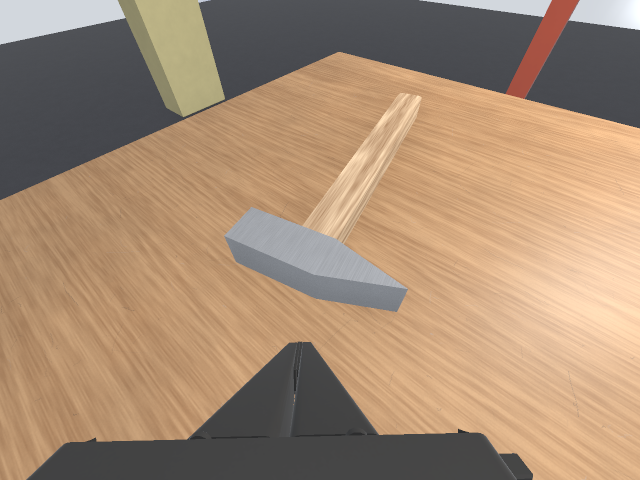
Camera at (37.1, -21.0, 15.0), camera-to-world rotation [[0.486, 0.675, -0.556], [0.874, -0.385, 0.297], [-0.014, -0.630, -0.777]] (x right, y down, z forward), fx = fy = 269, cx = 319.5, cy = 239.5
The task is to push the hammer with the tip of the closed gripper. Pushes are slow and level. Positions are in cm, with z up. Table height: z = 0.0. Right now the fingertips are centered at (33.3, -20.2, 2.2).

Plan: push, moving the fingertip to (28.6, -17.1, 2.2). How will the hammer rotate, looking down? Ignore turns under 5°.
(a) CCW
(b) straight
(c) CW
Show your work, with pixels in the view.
The push goes from (300, 352) to (312, 253).
In the view, it goes mostly up.
The center of mass is at (312, 241). Projected to the push's height, it's at (311, 232).
The push's line passes through the center of mass.
Pushing up, through the center of mass, slides it with almost no turn.
Answer: b

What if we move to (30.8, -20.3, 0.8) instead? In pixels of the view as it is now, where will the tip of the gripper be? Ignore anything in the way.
(280, 320)

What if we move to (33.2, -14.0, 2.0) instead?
(403, 294)

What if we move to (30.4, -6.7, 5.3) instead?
(484, 171)

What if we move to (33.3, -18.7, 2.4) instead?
(327, 335)

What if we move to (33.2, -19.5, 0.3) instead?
(313, 356)
